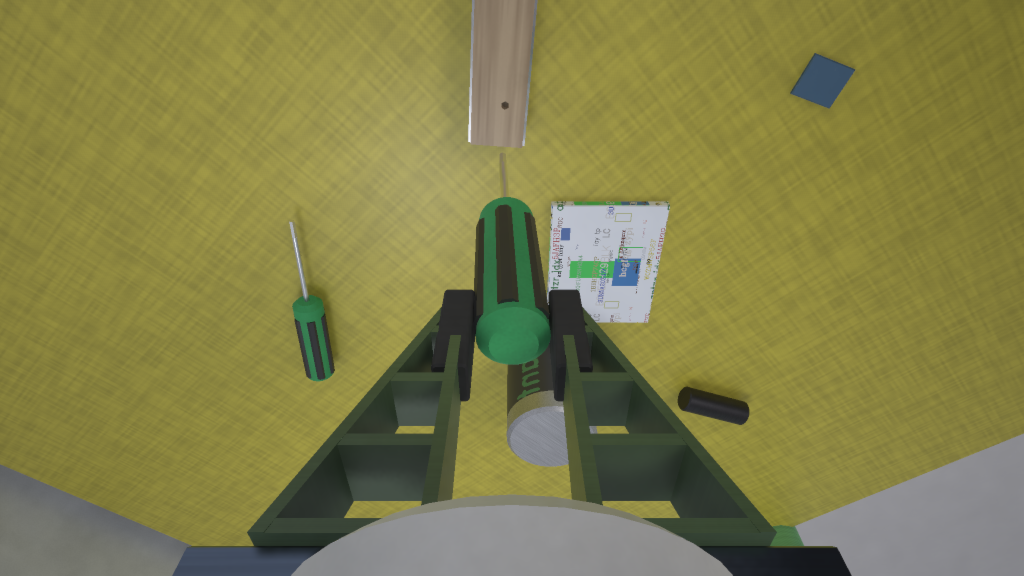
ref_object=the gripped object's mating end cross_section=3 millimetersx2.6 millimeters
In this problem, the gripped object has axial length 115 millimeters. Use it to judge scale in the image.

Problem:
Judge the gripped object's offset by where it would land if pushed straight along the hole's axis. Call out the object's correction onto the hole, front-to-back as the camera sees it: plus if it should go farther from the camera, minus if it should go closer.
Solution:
-10.2 mm

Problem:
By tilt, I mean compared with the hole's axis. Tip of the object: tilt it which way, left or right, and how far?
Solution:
2° to the right

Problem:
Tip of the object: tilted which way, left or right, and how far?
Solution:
2° to the left
